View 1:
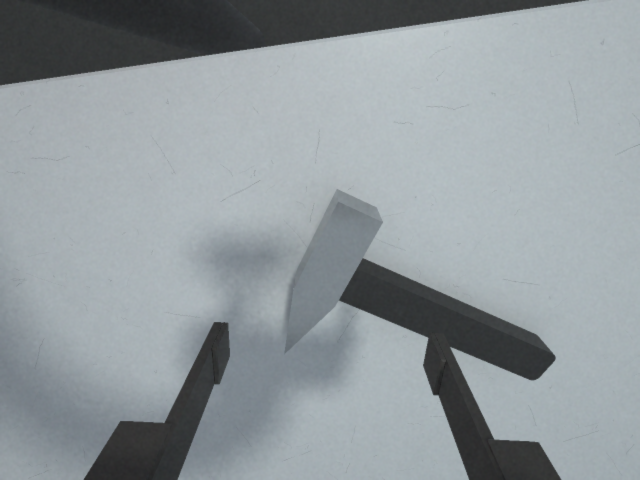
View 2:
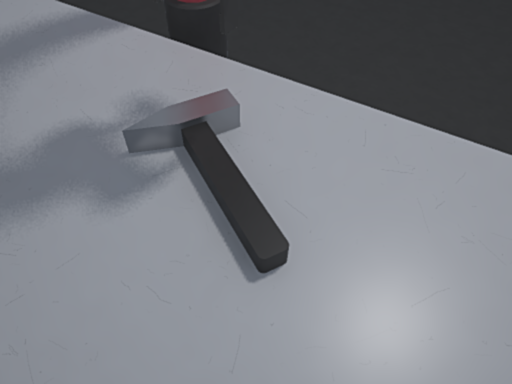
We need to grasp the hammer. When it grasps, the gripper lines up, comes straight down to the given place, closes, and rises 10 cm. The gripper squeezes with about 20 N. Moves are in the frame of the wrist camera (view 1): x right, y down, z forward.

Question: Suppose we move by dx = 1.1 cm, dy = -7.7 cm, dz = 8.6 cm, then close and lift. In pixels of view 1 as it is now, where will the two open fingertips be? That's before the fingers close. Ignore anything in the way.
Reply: (282, 178) and (403, 184)

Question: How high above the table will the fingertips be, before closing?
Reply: 1.1 cm

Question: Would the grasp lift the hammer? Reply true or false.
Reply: false

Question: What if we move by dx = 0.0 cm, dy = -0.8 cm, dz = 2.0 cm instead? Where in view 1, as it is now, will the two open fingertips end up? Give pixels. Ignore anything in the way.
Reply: (240, 308) and (412, 317)

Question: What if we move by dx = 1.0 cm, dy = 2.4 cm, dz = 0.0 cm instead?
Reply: (256, 401) and (452, 411)

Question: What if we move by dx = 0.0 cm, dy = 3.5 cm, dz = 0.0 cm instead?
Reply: (229, 430) and (425, 440)

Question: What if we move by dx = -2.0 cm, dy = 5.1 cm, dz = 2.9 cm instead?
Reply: (201, 429) and (363, 438)

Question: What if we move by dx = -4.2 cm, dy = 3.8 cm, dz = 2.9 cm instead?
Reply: (154, 404) and (317, 412)

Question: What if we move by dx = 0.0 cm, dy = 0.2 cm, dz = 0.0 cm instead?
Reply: (229, 344) and (425, 354)

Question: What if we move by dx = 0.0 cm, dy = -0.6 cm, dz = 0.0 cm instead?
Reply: (229, 324) and (425, 334)
